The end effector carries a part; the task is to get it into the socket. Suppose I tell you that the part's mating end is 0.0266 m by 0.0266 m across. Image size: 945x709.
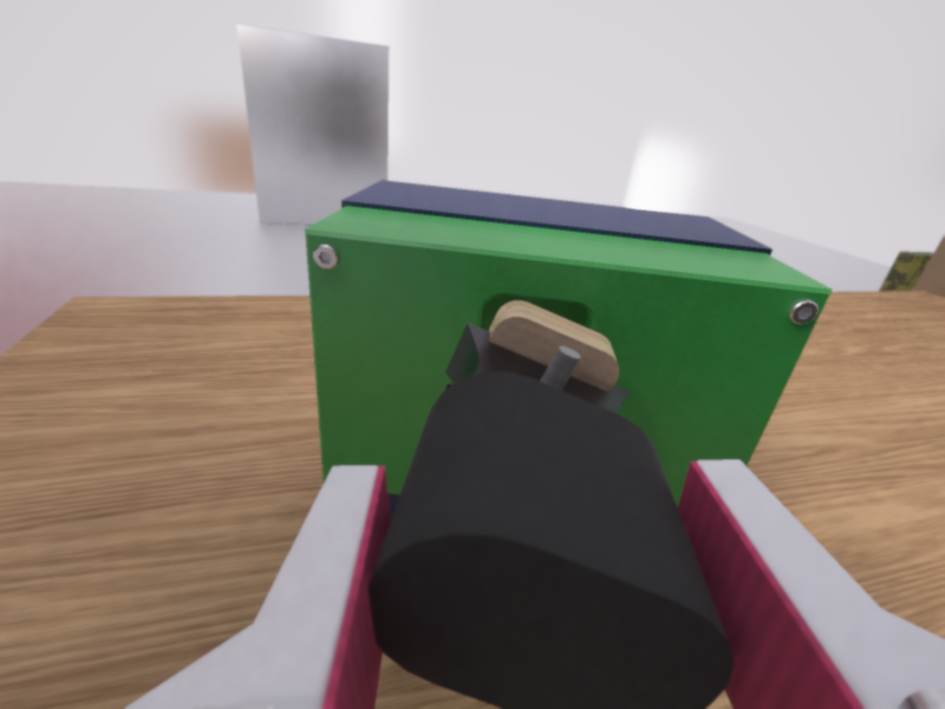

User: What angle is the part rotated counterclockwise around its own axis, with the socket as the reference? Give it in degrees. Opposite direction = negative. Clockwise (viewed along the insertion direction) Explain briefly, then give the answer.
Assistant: Across its tip, its midline runs from (484, 344) to (586, 387)
Matched to the socket, that would run from (480, 358) to (592, 373)
So it's rolled about 17° clockwise
Answer: -17
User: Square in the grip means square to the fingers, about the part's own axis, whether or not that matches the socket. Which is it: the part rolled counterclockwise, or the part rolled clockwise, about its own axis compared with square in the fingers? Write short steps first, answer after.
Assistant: Across its tip, its midline runs from (484, 344) to (586, 387)
Square in the fingers, that would run from (480, 362) to (593, 368)
So it's rolled about 22° clockwise
Answer: clockwise
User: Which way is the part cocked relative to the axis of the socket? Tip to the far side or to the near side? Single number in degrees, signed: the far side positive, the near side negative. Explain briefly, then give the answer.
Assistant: Tip at (536, 365)
50 mm back along its center line: (540, 546)
If it were straight, that would be at (556, 550)
The difference has a component of 4.9 px to the near side
At about 5.43 px/mm, that's 4.9 / 5.43 = 0.9 mm
Its back end leans asin(0.9 / 50) = 1° that way, so its tip points to the far side
Answer: 1
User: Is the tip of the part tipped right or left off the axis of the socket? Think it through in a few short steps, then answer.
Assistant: Tip at (536, 365)
50 mm back along its center line: (540, 546)
If it were straight, that would be at (556, 550)
The difference has a component of 15.1 px left
At about 7.81 px/mm, that's 15.1 / 7.81 = 1.9 mm
Its back end leans asin(1.9 / 50) = 2° that way, so its tip points right
Answer: right
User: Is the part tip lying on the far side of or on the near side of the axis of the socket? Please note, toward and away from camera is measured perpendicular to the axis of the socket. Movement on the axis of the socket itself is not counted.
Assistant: near side
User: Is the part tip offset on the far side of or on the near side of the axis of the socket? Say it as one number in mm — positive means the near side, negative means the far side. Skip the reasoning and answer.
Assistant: 3.0
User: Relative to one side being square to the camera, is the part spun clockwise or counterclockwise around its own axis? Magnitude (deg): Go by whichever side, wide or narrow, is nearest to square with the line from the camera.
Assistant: clockwise, 27 degrees
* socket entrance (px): (531, 351)
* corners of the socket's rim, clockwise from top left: (484, 294), (596, 307), (574, 402), (473, 390)
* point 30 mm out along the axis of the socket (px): (537, 420)
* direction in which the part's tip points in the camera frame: [0.11, -0.44, 0.89]
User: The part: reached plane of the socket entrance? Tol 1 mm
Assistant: no
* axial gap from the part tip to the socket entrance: 13.4 mm
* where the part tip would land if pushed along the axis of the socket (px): (533, 340)
